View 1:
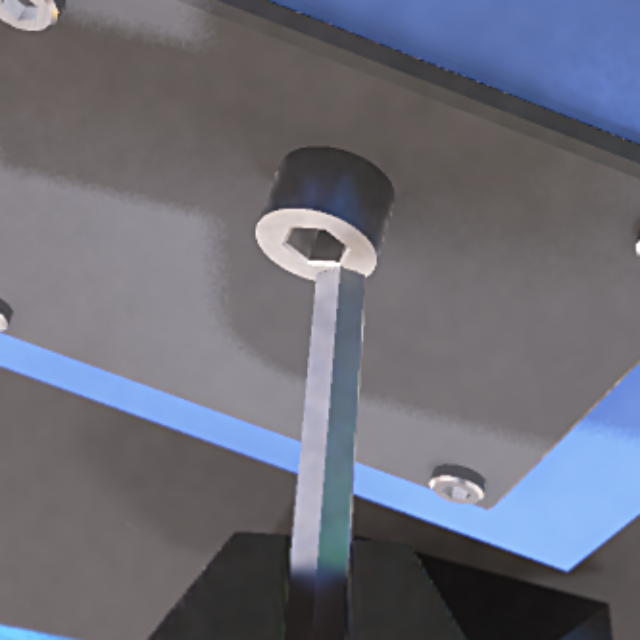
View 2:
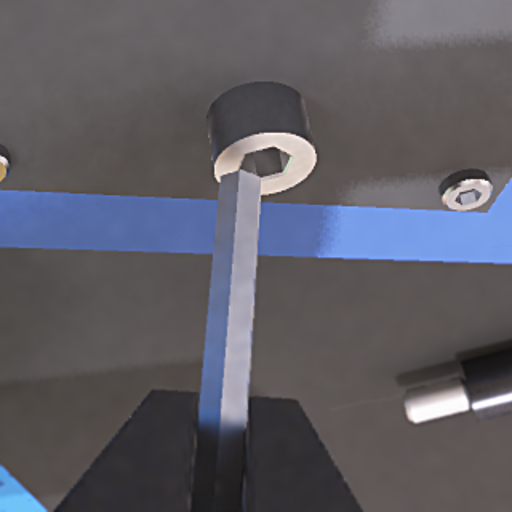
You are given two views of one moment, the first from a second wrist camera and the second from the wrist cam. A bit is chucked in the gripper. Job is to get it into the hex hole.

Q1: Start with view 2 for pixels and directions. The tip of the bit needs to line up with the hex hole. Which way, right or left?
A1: right
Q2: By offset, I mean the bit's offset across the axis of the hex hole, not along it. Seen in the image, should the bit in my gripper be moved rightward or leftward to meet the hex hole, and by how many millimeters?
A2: Rightward, 2.4 mm
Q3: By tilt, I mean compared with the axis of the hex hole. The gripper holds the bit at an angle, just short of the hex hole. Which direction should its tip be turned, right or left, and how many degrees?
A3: Left, 11 degrees
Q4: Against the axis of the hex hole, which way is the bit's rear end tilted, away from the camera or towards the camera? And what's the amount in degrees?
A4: 0°
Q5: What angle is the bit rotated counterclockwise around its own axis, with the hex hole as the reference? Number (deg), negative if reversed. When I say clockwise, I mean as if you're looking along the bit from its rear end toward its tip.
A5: 18
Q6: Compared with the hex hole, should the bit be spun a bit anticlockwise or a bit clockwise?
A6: clockwise
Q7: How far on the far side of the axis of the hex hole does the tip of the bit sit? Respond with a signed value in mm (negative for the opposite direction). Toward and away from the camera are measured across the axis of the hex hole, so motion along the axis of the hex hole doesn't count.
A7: -0.9
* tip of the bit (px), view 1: [341, 279]
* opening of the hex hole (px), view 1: [315, 247]
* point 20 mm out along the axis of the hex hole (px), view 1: [232, 498]
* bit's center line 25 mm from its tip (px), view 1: [315, 622]
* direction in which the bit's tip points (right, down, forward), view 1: [0.04, -0.75, 0.66]
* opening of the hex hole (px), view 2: [265, 164]
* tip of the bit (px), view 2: [240, 180]
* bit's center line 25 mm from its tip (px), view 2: [219, 467]
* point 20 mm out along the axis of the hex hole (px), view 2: [302, 372]
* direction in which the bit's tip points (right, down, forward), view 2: [0.04, -0.75, 0.66]
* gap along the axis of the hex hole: 1.9 mm
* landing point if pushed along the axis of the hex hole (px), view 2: [238, 163]
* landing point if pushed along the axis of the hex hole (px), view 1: [348, 258]
